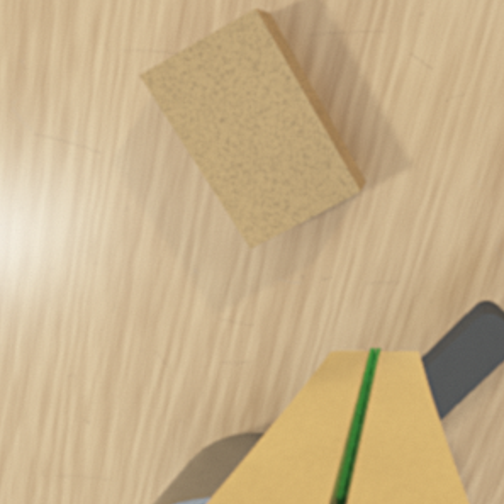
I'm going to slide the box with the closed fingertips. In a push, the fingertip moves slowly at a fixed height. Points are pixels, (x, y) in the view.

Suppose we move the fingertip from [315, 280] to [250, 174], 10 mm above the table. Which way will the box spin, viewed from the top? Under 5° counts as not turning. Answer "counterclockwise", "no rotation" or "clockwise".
clockwise

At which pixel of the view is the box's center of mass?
[260, 132]

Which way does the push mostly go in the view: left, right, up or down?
up
